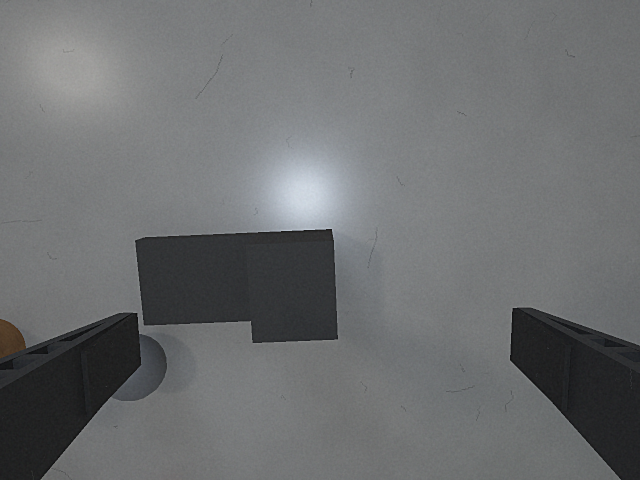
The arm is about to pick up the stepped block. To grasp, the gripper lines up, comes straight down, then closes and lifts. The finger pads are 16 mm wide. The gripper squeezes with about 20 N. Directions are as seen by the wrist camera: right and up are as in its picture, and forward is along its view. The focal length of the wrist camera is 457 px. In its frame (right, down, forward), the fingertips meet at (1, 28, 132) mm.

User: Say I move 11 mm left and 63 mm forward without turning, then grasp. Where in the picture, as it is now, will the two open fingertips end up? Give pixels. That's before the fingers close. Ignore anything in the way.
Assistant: (173, 305) and (424, 302)

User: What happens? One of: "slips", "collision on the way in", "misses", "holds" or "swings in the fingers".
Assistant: misses
